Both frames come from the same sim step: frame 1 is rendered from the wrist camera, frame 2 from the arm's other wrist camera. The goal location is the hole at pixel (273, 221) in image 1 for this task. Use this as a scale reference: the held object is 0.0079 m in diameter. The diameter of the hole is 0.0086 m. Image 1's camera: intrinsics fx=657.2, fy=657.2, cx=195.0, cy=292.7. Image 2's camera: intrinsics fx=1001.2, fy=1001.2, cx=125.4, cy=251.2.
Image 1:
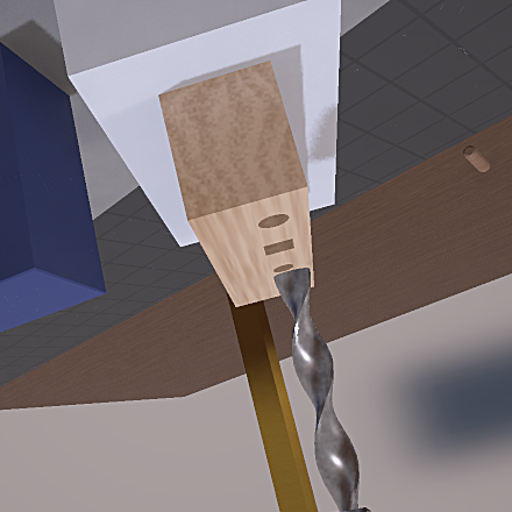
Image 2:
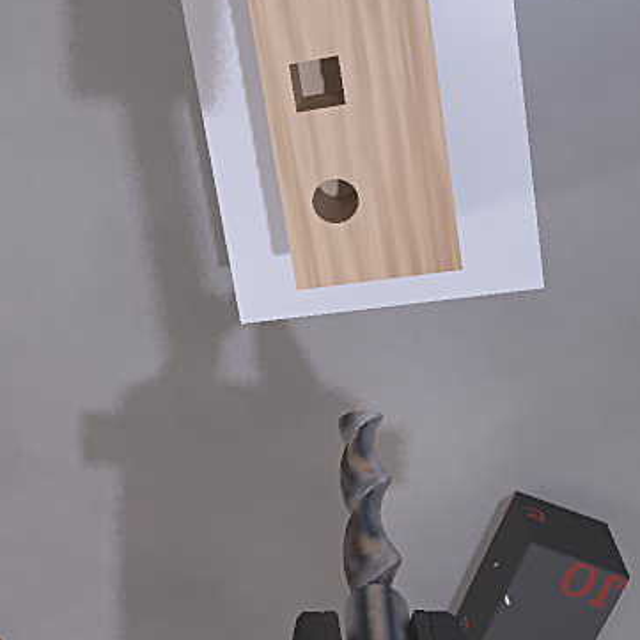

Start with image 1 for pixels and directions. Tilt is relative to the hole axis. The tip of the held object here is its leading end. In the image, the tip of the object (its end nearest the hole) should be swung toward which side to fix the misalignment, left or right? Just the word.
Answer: left

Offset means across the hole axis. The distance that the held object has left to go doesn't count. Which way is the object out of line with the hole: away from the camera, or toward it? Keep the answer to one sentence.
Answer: It is out of line toward the camera.

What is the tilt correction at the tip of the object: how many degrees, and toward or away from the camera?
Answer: 4° toward the camera

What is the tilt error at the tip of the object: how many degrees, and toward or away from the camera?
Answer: 4° away from the camera
